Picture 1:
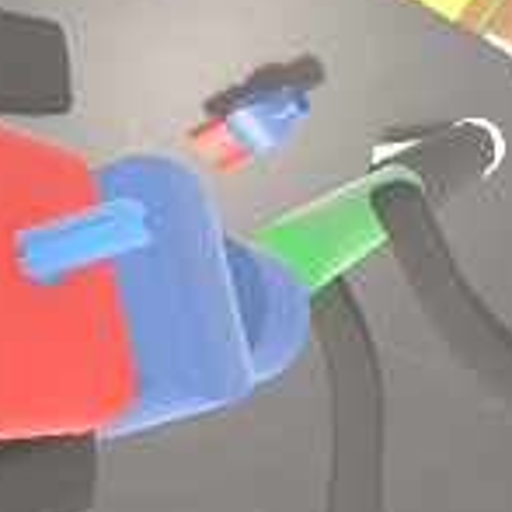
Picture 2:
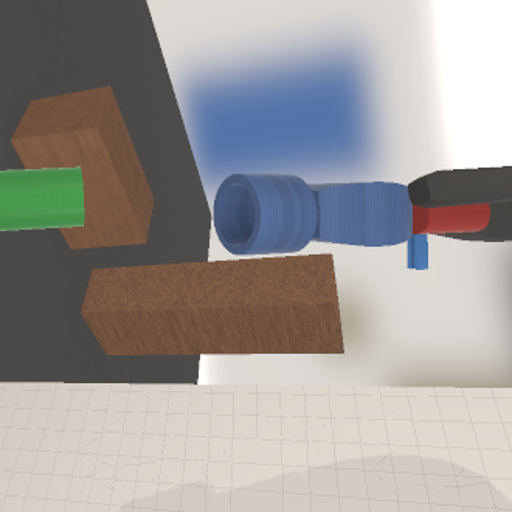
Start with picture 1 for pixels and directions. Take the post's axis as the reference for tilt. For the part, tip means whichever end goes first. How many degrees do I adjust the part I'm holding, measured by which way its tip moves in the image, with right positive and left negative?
-3°

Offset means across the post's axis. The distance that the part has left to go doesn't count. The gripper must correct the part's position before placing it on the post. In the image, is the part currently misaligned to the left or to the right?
To the right

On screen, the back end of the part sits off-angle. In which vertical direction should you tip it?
Down

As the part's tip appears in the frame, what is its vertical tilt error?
Tip tilted down

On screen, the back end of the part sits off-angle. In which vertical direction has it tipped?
Up
